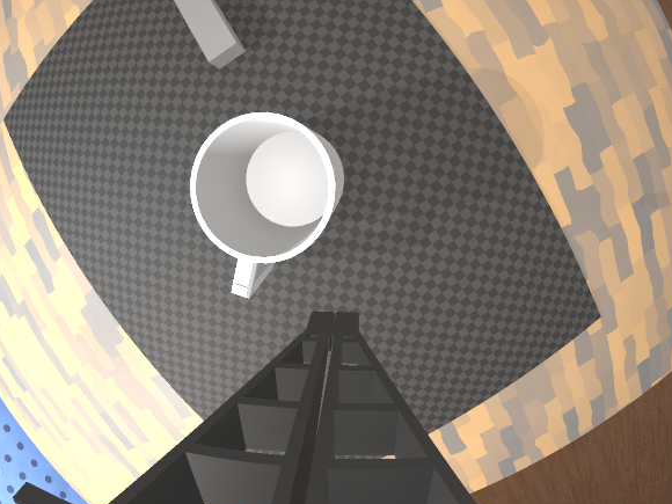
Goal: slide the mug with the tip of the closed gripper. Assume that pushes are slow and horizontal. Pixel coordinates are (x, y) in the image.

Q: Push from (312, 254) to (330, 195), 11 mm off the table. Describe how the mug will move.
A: It slides, and turns counterclockwise by about 20° (seen from above).
